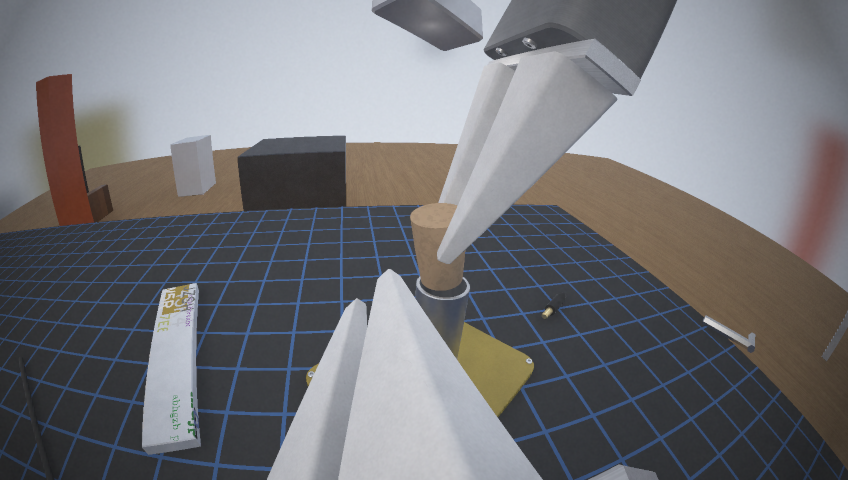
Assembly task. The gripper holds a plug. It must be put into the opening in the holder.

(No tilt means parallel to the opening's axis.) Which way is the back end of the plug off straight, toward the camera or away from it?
Toward the camera, by 6°.
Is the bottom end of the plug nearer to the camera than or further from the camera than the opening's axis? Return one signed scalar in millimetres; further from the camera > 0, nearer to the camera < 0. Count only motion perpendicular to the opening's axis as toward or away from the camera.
-3.9
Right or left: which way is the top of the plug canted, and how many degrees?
Left, 7 degrees
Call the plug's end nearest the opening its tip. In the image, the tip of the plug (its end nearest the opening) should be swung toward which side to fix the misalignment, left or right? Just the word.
left
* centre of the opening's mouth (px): (443, 283)
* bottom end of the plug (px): (441, 277)
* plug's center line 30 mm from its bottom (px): (438, 218)
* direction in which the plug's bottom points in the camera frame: [0.08, 0.86, 0.51]
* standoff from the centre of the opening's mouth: 5.7 mm
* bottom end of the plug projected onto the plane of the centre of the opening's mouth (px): (440, 287)
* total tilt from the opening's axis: 9 deg
